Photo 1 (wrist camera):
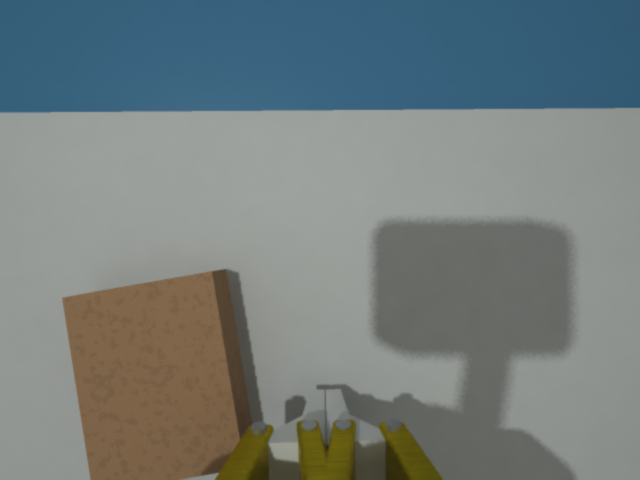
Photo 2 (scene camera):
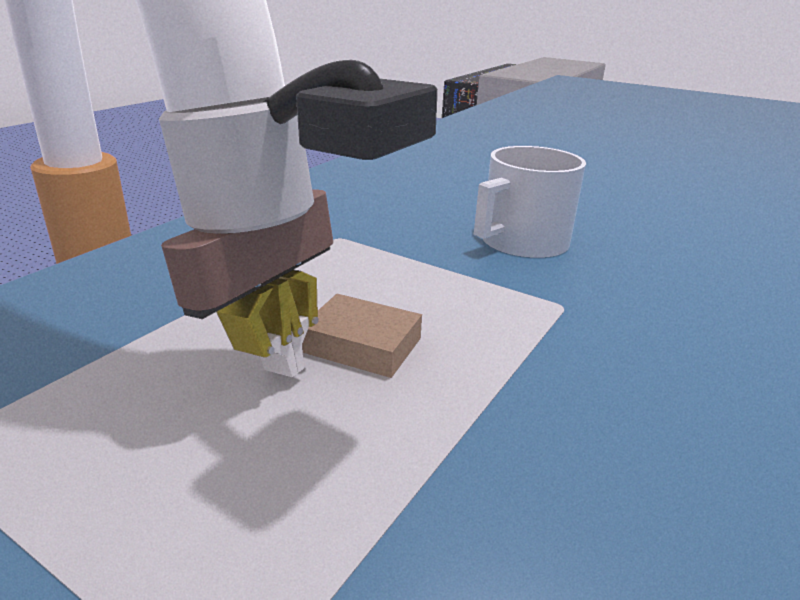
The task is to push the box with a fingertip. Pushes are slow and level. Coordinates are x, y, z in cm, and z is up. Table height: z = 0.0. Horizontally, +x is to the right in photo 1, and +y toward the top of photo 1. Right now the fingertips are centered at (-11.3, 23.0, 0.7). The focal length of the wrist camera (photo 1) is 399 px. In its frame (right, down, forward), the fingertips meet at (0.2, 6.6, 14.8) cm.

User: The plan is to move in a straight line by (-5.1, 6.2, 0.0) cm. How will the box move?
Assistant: It slides, and turns counterclockwise by about 20° (seen from above).

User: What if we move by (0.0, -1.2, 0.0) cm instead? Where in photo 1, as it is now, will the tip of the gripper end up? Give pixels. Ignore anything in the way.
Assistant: (326, 452)
